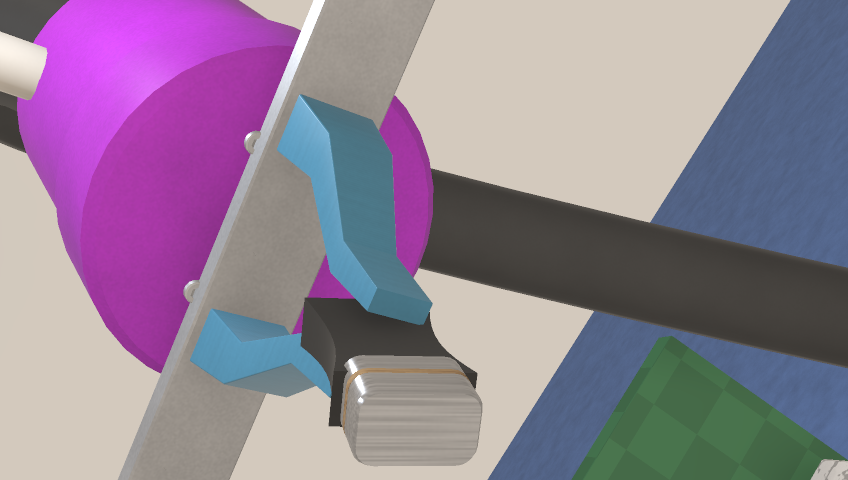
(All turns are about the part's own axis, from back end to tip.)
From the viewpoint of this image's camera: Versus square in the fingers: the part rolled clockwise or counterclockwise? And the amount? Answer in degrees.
counterclockwise, 18°
